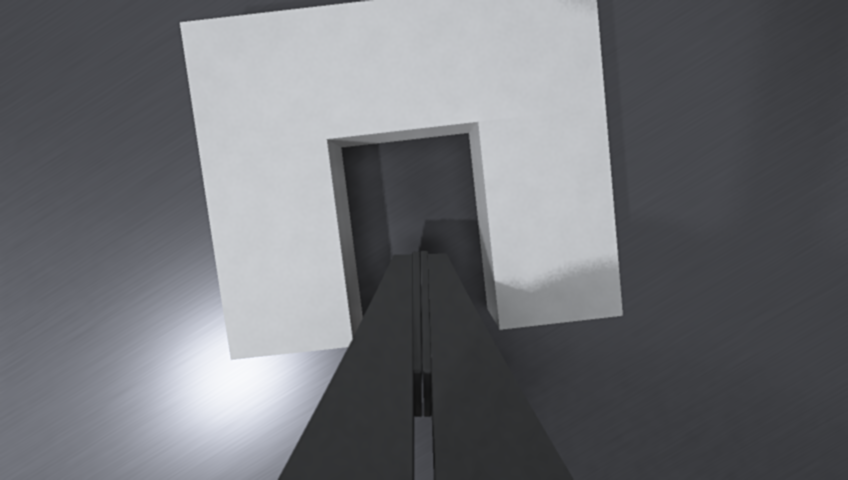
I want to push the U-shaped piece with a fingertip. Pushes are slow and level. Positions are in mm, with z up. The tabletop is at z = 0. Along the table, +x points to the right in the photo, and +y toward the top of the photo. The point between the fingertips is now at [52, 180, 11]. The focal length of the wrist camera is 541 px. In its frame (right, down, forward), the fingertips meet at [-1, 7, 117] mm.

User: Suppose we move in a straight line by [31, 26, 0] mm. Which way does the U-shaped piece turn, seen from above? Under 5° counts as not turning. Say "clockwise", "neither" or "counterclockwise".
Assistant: counterclockwise

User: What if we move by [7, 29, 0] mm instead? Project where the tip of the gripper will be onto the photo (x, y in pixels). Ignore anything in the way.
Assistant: [452, 138]

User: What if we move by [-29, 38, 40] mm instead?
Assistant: [208, 38]
